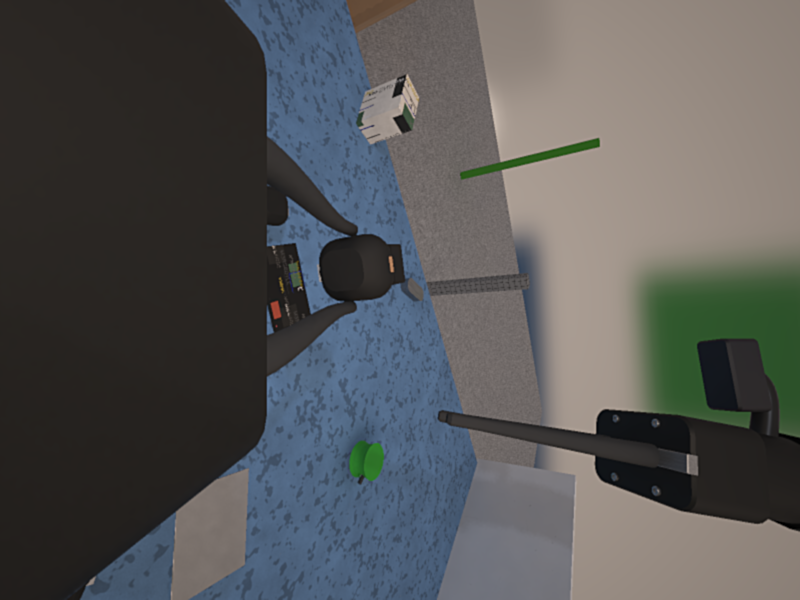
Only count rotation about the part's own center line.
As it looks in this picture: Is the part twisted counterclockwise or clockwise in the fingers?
Counterclockwise
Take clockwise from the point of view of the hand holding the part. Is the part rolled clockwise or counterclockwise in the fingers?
Counterclockwise
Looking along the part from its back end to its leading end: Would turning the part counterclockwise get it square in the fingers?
No
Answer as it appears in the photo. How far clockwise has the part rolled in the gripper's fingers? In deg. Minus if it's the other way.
-6
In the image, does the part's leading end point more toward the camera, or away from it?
Away
